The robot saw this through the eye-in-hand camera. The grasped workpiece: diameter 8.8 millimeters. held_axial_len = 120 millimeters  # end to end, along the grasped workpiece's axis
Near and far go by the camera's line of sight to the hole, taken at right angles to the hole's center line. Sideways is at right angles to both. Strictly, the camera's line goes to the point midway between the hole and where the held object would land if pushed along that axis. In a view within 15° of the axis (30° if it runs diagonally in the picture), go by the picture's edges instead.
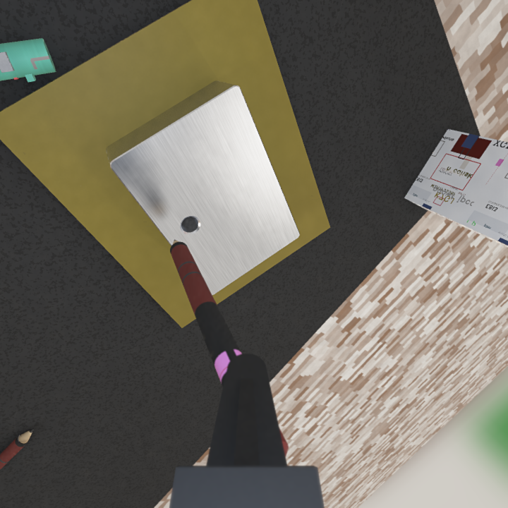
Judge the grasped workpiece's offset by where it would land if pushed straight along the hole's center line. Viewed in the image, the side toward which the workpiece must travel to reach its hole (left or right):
Right

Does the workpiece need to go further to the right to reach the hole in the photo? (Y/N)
Y

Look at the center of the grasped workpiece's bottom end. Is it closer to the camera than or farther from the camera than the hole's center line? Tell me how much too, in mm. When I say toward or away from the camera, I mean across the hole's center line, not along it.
5 mm closer

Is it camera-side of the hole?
Yes.

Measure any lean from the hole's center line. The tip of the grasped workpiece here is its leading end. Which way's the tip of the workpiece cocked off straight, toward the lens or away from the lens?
Away

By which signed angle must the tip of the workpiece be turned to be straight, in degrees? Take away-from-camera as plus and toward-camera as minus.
-5°
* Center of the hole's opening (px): [190, 225]
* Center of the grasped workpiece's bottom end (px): [174, 240]
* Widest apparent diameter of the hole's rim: 18 px
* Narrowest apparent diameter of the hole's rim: 15 px
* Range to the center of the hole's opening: 19.2 cm
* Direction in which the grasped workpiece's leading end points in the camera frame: [-0.36, -0.43, 0.83]
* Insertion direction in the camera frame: [-0.40, -0.48, 0.78]
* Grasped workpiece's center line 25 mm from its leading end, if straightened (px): [187, 264]
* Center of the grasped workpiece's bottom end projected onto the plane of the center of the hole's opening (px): [168, 228]
